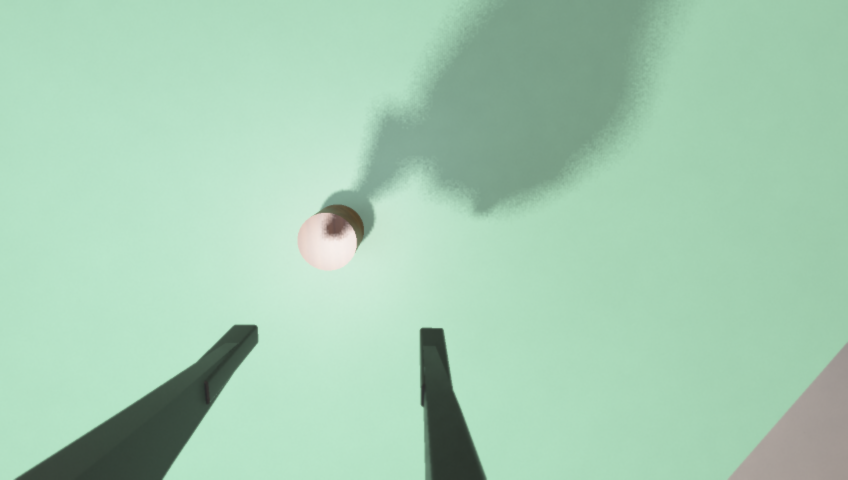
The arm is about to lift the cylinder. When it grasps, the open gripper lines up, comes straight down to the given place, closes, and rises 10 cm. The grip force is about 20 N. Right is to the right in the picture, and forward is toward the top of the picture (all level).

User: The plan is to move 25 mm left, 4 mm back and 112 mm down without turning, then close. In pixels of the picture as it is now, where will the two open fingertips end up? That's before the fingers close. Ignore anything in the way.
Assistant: [282, 265] and [378, 267]

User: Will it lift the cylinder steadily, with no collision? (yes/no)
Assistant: no
